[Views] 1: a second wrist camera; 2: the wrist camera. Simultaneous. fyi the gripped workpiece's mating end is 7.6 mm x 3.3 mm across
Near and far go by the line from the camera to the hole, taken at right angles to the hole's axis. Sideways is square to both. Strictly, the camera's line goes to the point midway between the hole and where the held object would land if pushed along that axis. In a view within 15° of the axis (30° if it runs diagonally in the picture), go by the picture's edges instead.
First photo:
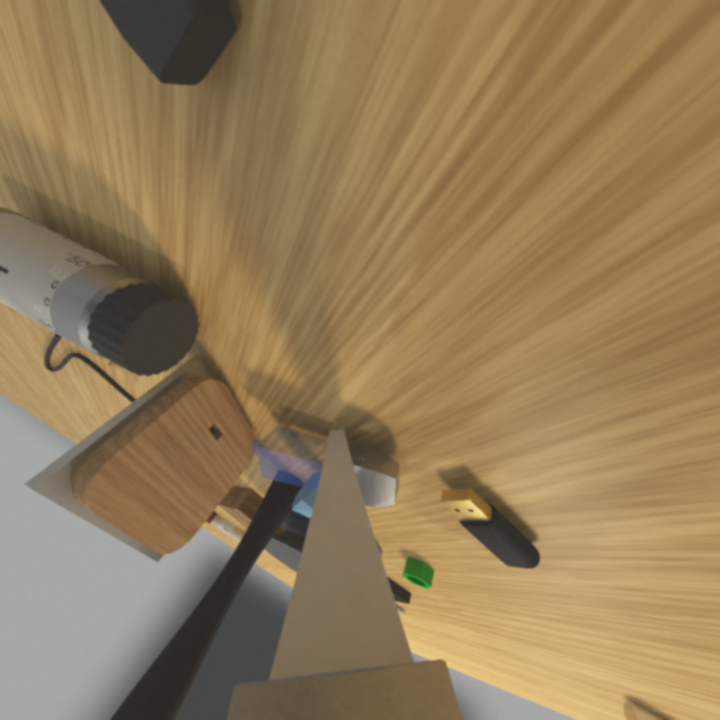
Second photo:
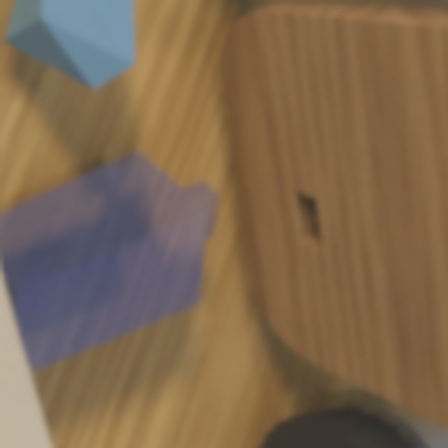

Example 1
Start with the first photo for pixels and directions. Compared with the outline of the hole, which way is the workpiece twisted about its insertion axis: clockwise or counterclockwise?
It's twisted clockwise.

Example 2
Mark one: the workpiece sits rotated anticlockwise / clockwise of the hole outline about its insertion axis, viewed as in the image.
clockwise

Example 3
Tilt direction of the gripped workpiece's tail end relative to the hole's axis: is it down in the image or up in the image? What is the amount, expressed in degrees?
up, 4.0°

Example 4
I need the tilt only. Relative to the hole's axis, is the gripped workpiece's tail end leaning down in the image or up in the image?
up

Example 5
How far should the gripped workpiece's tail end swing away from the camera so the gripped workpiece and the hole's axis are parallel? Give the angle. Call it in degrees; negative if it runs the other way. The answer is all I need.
-1.9

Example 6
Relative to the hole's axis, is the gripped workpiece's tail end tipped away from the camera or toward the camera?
away

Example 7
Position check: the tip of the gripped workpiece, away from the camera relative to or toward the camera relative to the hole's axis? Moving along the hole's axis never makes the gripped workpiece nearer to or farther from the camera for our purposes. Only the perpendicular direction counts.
away

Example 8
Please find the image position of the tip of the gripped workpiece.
(256, 446)

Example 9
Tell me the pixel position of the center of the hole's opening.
(216, 431)

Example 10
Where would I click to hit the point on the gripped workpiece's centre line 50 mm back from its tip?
(368, 476)

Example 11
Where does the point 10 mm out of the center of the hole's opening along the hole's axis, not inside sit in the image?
(234, 438)

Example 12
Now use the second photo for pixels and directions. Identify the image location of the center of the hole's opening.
(308, 221)

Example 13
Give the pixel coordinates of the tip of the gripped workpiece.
(208, 208)

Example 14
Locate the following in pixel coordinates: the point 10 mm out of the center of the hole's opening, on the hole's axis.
(260, 247)

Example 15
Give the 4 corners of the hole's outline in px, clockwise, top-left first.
(294, 192), (314, 198), (321, 250), (301, 243)

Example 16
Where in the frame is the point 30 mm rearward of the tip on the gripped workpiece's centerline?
(19, 289)

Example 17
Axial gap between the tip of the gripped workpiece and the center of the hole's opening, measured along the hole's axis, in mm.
15.9 mm

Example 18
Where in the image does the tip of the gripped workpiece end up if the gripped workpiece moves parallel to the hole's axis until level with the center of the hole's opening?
(285, 170)

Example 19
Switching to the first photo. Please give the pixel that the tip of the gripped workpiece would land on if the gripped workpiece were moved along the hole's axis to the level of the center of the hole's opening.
(228, 436)
